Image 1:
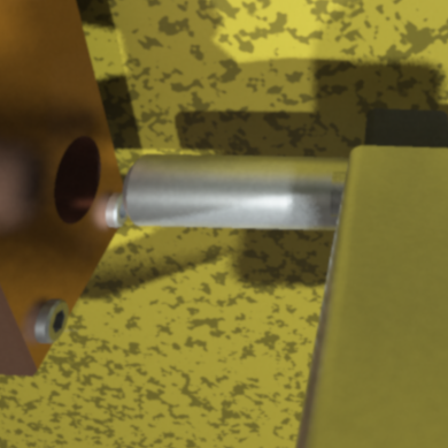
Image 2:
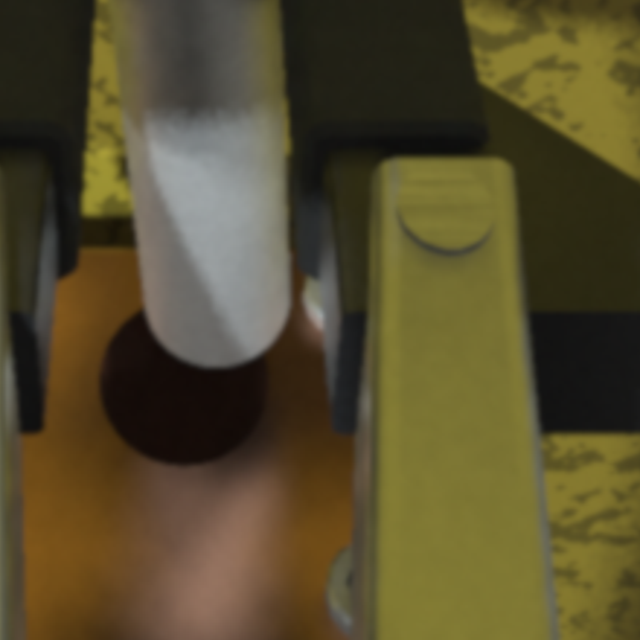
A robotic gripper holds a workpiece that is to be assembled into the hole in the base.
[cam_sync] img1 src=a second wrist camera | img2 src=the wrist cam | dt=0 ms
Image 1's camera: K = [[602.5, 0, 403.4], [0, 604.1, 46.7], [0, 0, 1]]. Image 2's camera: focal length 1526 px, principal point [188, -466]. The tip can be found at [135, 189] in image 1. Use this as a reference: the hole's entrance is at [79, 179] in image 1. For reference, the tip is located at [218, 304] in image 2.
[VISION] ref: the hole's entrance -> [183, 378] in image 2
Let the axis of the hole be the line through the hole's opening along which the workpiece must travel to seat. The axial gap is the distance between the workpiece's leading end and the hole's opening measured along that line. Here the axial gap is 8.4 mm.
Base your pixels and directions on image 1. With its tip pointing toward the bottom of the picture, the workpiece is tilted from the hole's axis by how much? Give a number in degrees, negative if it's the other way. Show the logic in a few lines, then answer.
Tip at [135, 189]
30 mm back along its center line: [310, 192]
If it were straight, that would be at [311, 197]
The difference has a component of 4.7 px toward the top of the picture
At about 6.12 px/mm, that's 4.7 / 6.12 = 0.8 mm
Its back end leans asin(0.8 / 30) = 2° that way, so its tip points toward the bottom of the picture
Answer: +2
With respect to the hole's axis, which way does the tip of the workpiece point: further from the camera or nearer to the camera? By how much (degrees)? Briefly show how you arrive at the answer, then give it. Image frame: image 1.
If it were straight, the workpiece would be seen about 67° from end-on
It's seen about 64° from end-on
Its back end leans 67 - 64 = 3° nearer to the camera, so its tip points further from the camera
Answer: 3° further
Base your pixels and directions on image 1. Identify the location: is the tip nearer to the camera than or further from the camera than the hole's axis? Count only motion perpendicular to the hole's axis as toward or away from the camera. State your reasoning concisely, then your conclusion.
Image 1: tip at [135, 189], hole at [79, 179]
Image 2: tip at [218, 304], hole at [183, 378]
Let g be the gap along the axis, d the offset away from image 1's camera, and s the offset downward in image 1
s ≈ 1.1 mm
In image 1 it looks 8.8 mm out along the axis: 0.89 g + 0.46 d = 8.8
In image 2 it looks 2.8 mm across the axis (right is positive): 0.7 d + 0.72 s = 2.8
Solving: g = 8.4 mm, d = 2.9 mm
Answer: Further
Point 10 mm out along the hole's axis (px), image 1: [139, 182]
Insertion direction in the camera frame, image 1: [-1.00, -0.05, 0.00]
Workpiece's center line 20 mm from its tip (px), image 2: [206, 151]
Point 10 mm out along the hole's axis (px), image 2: [183, 307]
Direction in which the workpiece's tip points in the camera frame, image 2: [0.05, 0.84, 0.54]
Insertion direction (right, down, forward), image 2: [0.00, 0.85, 0.52]
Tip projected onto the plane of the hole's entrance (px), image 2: [217, 363]
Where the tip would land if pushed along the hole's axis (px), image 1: [86, 186]
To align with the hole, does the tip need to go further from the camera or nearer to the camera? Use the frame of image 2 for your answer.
Nearer
